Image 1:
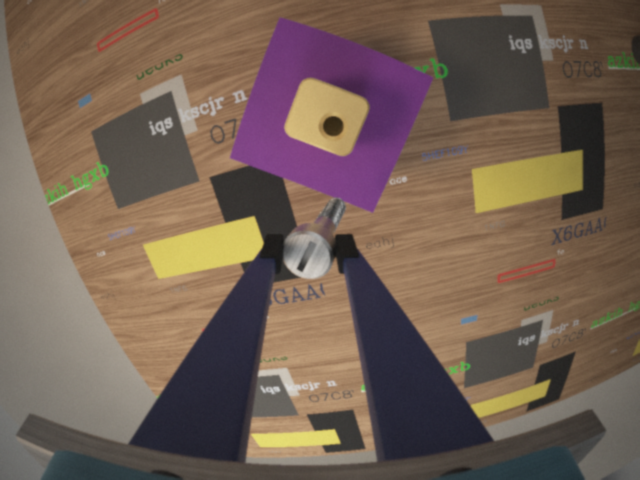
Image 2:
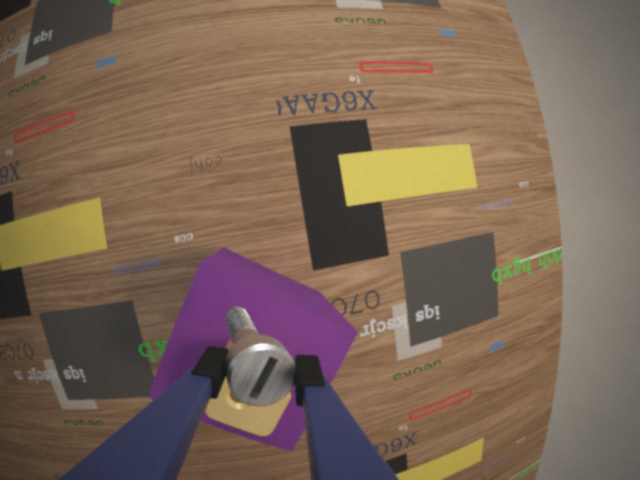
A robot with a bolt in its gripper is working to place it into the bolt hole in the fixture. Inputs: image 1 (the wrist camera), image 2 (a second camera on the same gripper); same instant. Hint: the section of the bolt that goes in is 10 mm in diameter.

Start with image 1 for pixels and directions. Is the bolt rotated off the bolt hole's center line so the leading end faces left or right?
right
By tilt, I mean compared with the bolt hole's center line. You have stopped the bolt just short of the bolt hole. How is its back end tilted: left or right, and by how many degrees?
Left, 10°
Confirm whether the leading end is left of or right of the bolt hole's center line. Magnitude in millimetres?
2.4 mm right
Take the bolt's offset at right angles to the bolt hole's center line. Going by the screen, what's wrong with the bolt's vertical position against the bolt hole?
It's low
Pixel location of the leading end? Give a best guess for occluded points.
[336, 206]
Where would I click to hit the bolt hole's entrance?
[333, 126]
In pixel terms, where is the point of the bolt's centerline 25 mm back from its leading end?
[326, 223]
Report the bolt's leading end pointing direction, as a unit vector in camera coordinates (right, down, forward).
[0.24, -0.39, 0.89]
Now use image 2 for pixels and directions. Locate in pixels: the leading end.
[236, 317]
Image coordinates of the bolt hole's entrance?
[240, 396]
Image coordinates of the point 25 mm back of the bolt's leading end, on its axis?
[244, 336]
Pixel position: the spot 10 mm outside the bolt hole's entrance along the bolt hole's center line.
[239, 407]
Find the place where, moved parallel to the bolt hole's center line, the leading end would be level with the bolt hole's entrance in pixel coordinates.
[237, 316]
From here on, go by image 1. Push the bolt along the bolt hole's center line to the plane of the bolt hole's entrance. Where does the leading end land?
[336, 205]
